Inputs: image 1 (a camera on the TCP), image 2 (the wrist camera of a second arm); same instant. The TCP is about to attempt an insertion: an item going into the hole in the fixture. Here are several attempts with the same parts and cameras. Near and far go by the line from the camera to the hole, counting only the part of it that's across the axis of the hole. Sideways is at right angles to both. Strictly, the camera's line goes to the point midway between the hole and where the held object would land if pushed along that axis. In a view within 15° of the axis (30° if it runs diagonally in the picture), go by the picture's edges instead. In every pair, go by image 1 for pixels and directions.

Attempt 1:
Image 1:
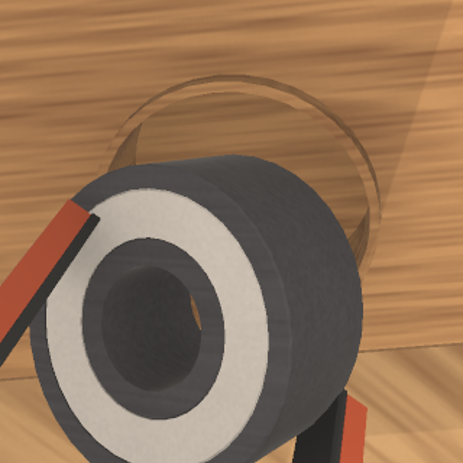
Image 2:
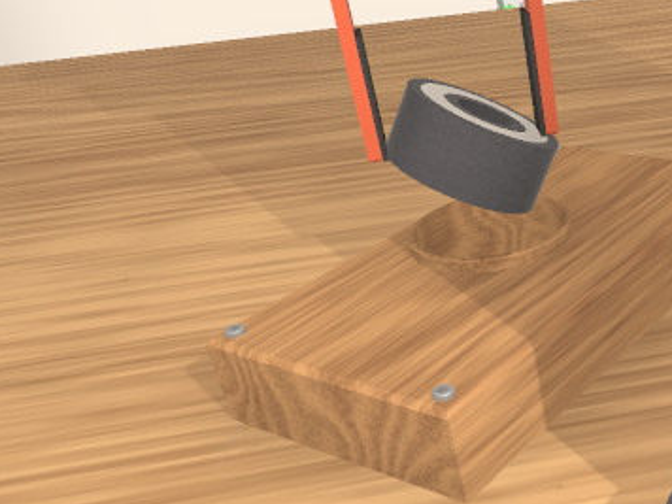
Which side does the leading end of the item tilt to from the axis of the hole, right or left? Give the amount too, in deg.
Right, 29 deg

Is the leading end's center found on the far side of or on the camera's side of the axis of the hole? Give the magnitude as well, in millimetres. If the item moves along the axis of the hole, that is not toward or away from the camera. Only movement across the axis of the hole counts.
Far side, 5 mm

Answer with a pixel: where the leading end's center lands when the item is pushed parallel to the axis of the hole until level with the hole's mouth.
(250, 252)

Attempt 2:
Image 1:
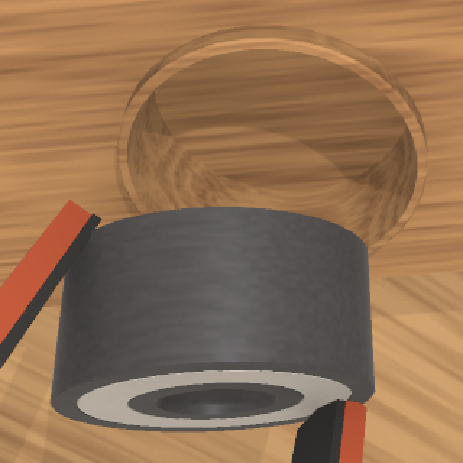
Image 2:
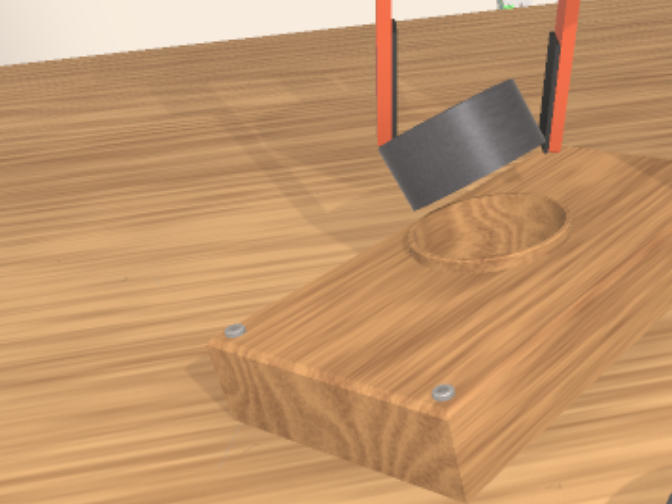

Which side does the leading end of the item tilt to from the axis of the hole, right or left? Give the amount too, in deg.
Left, 8 deg

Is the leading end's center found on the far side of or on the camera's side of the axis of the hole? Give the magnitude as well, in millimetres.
Far side, 10 mm

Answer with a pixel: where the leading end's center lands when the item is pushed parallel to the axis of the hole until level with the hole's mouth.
(231, 211)

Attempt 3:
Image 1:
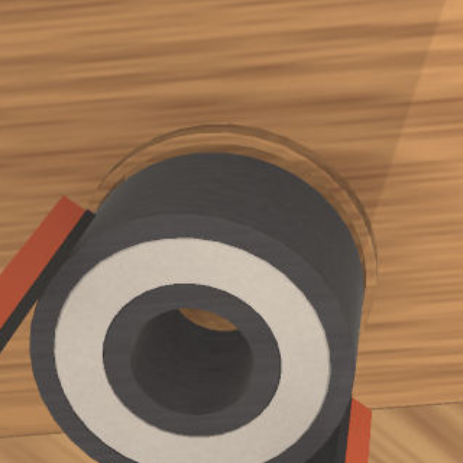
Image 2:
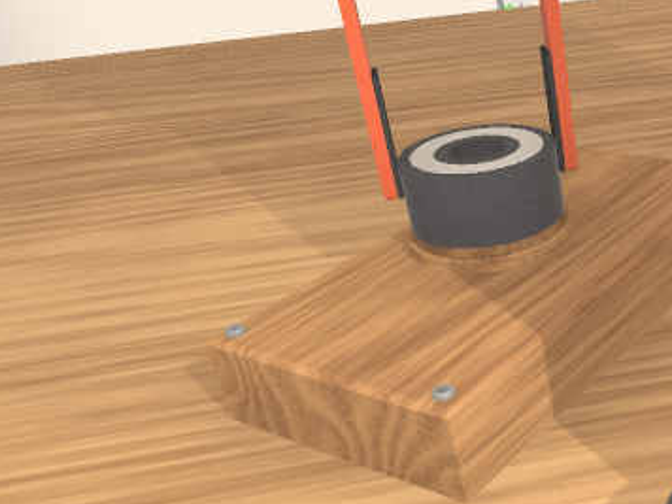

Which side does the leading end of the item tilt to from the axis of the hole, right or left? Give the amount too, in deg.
0 deg

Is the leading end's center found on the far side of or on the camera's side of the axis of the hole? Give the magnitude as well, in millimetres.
0 mm

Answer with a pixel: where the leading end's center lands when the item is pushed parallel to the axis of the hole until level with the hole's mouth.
(224, 274)

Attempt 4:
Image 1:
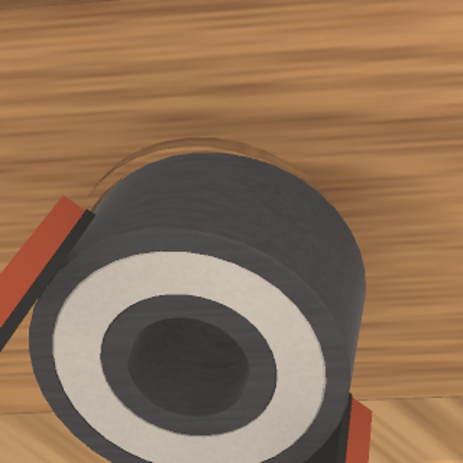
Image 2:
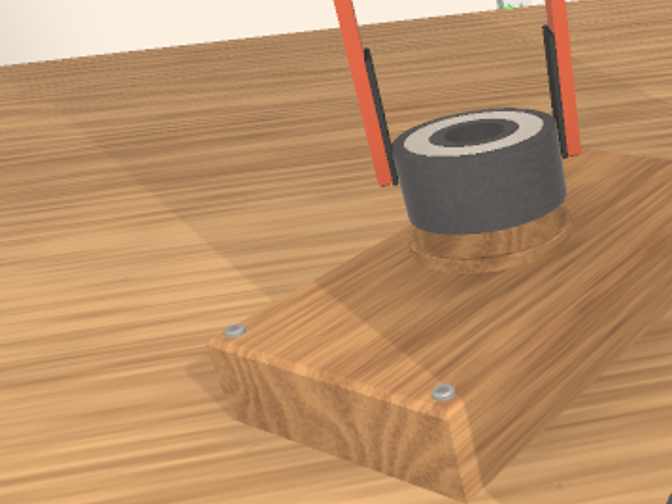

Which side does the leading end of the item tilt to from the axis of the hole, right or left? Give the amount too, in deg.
Left, 1 deg

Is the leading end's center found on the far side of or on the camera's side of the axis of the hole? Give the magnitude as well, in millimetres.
Camera's side, 9 mm

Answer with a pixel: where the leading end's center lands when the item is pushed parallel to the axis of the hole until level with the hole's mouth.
(238, 242)

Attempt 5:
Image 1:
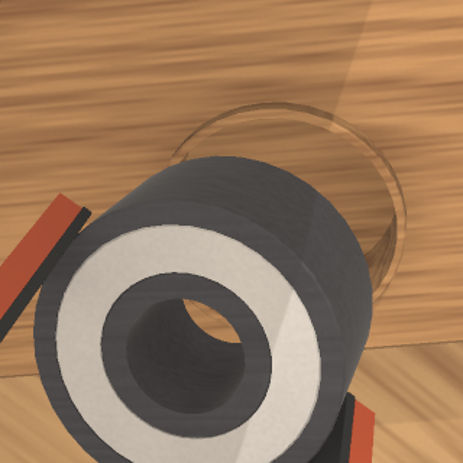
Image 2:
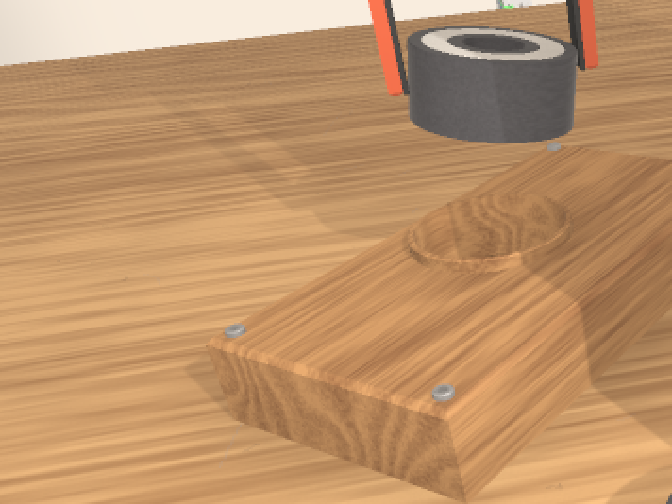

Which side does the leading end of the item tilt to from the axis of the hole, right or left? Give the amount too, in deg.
Right, 9 deg

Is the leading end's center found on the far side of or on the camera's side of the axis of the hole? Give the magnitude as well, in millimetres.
Camera's side, 5 mm

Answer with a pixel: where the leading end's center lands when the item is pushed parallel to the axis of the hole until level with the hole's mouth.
(264, 201)
